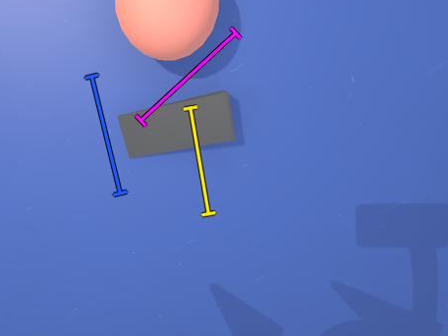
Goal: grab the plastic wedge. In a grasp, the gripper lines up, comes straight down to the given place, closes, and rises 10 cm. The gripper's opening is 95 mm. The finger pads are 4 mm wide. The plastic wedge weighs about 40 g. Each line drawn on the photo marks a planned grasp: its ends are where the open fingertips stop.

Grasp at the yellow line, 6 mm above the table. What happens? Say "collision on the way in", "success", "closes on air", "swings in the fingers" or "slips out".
collision on the way in
